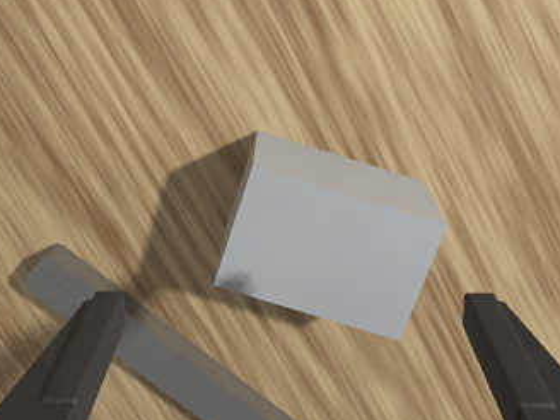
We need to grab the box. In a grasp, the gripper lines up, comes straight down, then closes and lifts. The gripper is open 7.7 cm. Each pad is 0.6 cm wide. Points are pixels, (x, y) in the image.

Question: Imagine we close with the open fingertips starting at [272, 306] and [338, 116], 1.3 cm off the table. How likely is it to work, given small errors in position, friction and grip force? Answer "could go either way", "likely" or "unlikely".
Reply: likely
